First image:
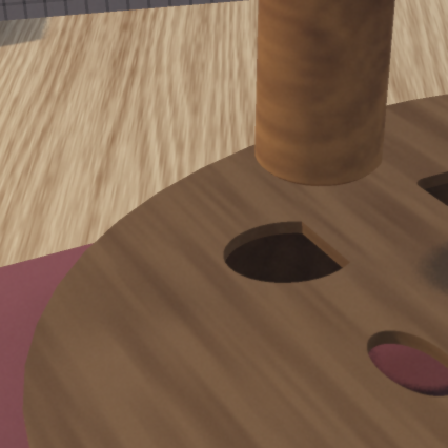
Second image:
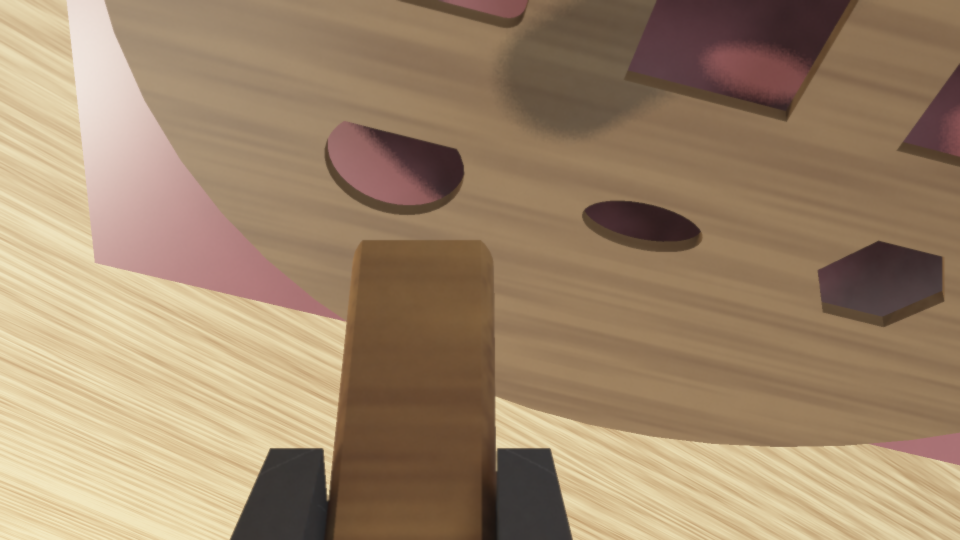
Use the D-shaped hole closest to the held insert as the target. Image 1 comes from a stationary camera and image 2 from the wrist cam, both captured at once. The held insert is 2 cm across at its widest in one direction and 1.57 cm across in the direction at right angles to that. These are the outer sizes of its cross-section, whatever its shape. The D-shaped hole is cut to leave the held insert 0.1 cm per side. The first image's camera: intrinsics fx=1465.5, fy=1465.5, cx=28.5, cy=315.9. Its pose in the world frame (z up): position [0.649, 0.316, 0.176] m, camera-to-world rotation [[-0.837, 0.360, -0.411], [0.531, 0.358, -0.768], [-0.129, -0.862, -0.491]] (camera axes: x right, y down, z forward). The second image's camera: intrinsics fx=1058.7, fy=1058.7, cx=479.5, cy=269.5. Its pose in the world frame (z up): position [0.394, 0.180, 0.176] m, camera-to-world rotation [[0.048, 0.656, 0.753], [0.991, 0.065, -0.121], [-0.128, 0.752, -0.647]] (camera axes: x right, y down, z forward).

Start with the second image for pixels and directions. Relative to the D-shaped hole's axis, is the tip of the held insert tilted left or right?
left
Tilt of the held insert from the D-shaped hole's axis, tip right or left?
left
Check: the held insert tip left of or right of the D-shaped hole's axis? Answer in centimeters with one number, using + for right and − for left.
0.8
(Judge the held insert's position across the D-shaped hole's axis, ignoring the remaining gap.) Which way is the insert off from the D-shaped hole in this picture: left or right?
right
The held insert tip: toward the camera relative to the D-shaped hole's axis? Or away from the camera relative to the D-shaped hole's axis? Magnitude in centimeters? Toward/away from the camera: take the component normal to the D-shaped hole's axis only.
0.2 cm toward
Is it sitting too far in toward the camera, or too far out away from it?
Too far in toward the camera
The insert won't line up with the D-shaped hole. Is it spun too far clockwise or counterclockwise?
It's spun 12° too far counterclockwise.
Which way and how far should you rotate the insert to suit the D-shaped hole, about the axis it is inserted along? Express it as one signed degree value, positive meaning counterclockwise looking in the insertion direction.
-12°
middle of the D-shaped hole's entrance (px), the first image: [289, 250]
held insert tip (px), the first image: [318, 155]
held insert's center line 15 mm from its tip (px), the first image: [323, 69]
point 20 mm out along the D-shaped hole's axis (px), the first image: [283, 141]
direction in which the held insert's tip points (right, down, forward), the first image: [0.07, 0.80, 0.59]
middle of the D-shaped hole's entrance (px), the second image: [394, 165]
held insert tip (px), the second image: [423, 263]
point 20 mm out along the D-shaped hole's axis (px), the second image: [369, 261]
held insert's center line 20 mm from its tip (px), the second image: [418, 379]
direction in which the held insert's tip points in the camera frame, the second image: [0.00, -0.76, 0.65]
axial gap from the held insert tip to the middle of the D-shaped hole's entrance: 2.0 cm
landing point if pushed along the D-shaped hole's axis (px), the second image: [444, 167]
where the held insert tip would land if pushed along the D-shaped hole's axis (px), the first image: [322, 266]
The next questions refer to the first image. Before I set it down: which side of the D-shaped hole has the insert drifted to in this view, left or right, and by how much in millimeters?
Right, 5 millimeters
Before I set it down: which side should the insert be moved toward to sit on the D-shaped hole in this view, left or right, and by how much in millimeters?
Left, 5 millimeters
